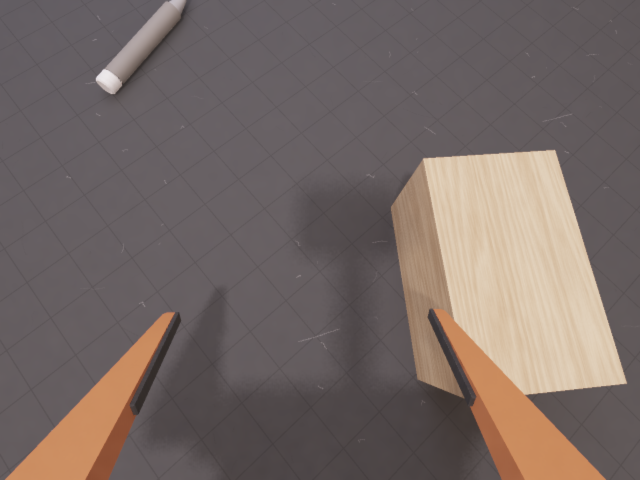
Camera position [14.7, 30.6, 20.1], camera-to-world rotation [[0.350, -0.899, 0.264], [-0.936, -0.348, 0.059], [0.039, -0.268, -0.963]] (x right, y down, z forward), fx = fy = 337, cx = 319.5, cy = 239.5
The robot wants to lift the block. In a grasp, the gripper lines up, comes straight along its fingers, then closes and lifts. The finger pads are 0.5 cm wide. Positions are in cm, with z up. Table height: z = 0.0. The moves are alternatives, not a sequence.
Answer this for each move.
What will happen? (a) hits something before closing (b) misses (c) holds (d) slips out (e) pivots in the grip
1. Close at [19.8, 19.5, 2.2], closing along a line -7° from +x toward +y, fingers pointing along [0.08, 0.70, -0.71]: d
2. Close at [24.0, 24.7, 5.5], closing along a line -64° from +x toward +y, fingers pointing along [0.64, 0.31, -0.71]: c
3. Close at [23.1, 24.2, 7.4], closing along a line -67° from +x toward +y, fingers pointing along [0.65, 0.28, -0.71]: b
